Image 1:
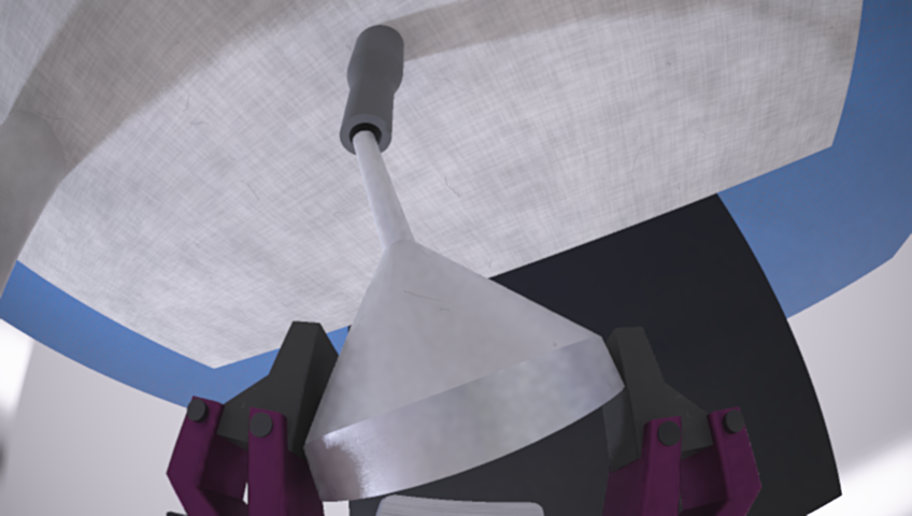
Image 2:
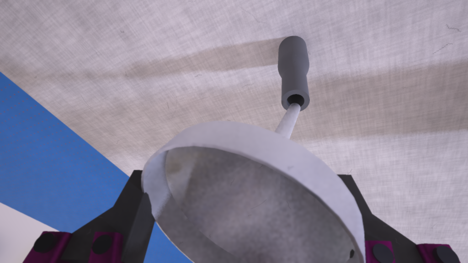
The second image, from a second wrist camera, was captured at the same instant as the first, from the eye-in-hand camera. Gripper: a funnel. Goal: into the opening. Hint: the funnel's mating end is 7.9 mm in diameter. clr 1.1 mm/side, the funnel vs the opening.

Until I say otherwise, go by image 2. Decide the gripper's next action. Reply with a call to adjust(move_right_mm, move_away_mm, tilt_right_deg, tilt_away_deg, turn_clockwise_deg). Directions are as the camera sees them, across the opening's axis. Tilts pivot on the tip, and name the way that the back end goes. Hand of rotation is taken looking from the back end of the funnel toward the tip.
adjust(0.4, -1.7, 12, 13, 0)
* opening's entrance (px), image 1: (365, 136)
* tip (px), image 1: (363, 139)
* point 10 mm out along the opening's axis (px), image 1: (362, 156)
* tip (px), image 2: (294, 108)
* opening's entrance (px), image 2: (295, 101)
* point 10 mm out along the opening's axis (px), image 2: (295, 112)
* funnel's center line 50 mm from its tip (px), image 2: (269, 160)
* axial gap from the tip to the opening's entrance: 4 mm
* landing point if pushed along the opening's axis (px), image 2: (294, 103)
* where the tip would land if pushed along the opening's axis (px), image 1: (364, 131)

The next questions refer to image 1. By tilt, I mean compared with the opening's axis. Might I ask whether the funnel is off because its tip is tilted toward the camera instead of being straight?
Yes
